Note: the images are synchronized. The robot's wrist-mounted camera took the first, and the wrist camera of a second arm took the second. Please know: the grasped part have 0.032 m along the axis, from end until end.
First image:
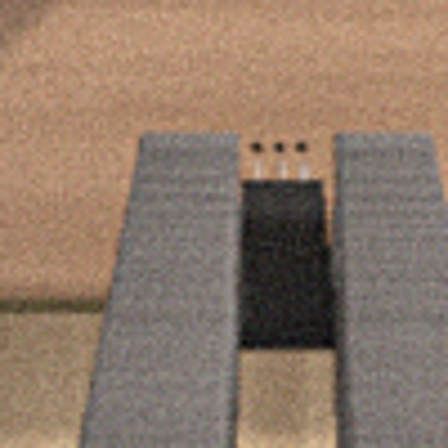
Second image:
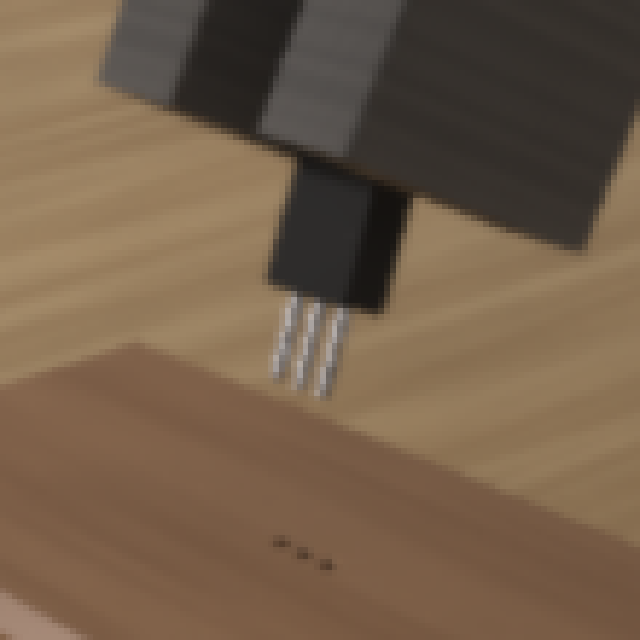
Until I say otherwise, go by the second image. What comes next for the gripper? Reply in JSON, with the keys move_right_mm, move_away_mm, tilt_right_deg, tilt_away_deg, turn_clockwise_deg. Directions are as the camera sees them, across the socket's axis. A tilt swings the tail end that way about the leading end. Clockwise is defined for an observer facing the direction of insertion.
{"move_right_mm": -0.8, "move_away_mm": -0.6, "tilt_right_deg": -20, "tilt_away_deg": -15, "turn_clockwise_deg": 0}
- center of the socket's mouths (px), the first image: (279, 148)
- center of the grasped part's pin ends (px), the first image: (280, 164)
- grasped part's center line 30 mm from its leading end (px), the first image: (289, 322)
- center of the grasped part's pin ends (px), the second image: (300, 388)
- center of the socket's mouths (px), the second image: (304, 553)
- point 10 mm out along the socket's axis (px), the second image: (291, 414)
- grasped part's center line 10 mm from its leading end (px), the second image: (338, 240)
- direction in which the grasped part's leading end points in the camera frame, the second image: [-0.25, 0.96, 0.09]
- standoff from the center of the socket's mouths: 12 mm
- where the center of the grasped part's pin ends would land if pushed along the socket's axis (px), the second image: (316, 548)
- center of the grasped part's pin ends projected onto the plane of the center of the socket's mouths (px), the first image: (279, 157)
